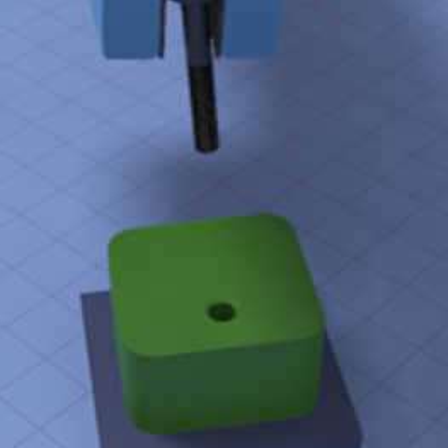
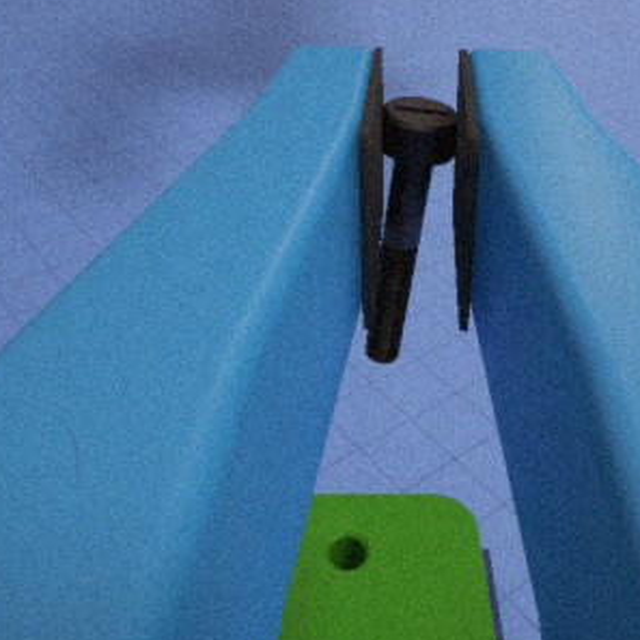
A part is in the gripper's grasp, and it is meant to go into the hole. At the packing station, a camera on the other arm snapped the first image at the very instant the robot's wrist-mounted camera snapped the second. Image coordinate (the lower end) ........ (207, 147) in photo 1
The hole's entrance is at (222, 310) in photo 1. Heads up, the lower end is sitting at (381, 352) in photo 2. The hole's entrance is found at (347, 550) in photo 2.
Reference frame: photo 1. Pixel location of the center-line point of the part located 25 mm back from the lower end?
(196, 28)
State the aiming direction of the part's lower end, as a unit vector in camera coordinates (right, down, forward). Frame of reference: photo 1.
[0.11, 0.70, 0.71]
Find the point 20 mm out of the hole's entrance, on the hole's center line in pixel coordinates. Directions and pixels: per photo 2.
(352, 466)
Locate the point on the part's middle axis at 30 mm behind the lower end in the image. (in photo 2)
(413, 164)
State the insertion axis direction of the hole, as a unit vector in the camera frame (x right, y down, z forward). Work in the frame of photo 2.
[-0.08, 0.87, 0.49]
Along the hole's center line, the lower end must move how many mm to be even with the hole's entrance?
42.9 mm
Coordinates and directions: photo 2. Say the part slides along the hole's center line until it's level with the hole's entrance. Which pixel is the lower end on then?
(366, 551)
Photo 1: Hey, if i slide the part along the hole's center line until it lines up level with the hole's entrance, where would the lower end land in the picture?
(207, 311)
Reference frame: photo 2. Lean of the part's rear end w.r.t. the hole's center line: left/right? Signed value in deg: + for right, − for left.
4
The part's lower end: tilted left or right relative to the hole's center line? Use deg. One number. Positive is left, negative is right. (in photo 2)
4
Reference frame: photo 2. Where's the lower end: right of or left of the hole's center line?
Right
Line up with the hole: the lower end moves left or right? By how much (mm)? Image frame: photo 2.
Left, 3.2 mm
